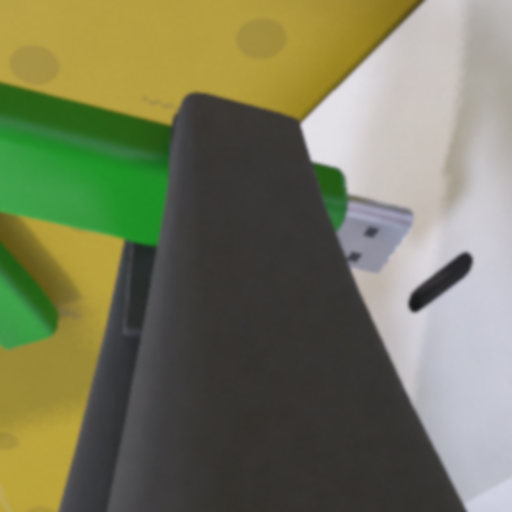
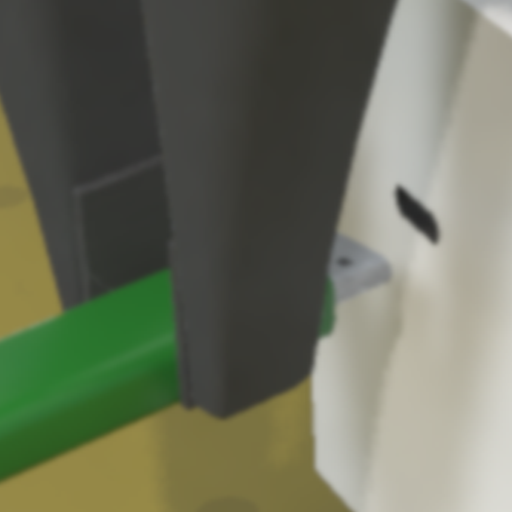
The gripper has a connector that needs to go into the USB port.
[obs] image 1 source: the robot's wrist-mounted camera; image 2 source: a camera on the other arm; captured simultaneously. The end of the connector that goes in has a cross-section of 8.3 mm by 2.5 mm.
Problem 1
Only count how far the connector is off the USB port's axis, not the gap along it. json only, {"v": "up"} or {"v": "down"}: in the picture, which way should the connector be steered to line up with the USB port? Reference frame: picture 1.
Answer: {"v": "down"}

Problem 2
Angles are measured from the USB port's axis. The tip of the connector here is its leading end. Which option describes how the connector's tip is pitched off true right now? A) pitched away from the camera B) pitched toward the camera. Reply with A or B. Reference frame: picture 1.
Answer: B

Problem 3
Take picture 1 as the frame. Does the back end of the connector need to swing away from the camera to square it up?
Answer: No

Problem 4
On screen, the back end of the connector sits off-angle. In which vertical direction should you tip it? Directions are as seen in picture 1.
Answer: Up

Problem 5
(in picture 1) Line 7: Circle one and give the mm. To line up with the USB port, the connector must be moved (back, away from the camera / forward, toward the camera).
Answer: Forward, toward the camera, 2 mm

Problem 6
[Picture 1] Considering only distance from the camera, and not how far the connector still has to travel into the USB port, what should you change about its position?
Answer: Move it closer to the camera
